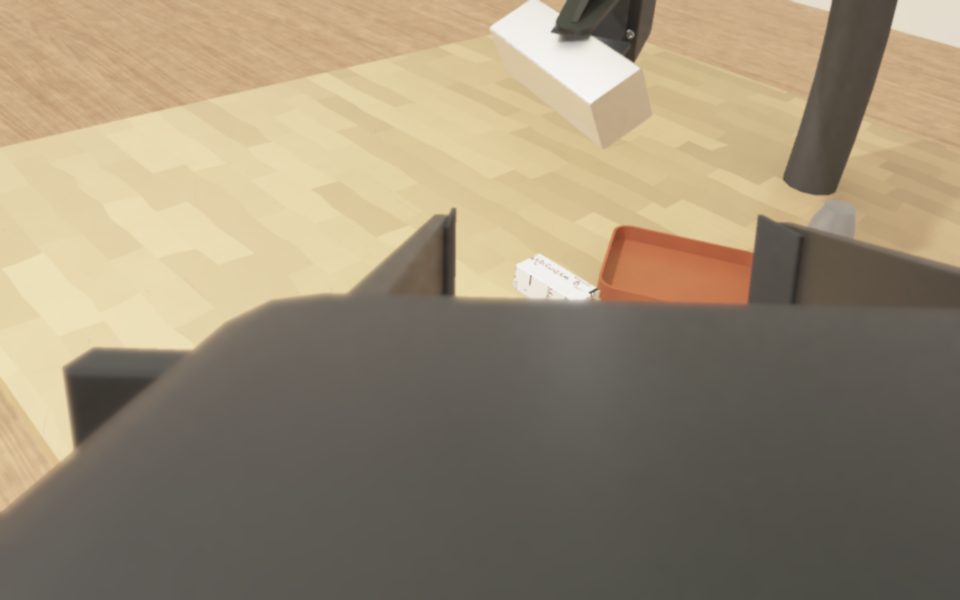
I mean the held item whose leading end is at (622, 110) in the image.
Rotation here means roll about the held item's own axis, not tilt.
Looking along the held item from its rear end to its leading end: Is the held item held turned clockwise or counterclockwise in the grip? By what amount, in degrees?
Clockwise, 22.1 deg
